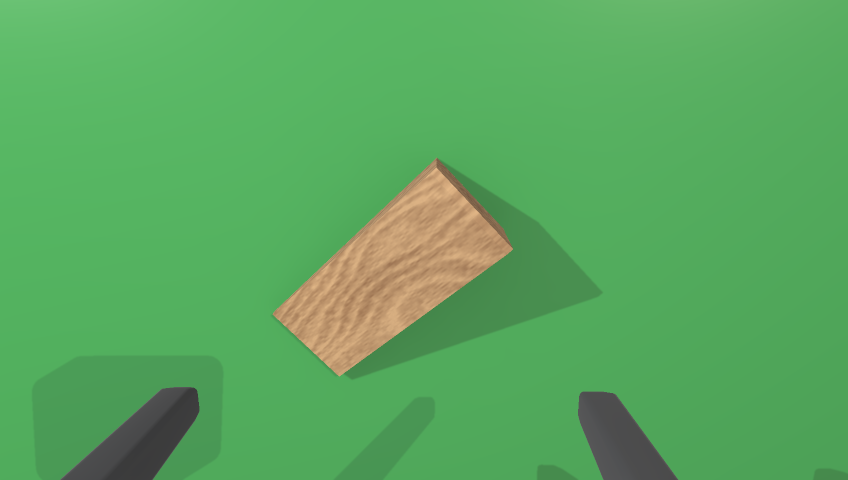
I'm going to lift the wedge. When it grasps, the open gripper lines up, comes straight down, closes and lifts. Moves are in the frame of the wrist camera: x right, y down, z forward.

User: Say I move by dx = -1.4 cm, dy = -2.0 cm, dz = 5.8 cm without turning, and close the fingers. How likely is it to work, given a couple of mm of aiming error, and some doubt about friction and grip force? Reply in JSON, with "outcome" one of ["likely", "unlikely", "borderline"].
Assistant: {"outcome": "borderline"}

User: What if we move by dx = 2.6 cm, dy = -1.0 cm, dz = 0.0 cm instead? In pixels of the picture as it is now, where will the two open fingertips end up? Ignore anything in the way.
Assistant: (329, 351) and (712, 354)

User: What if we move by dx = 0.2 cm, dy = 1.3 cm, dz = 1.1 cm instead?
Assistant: (227, 446) and (571, 451)
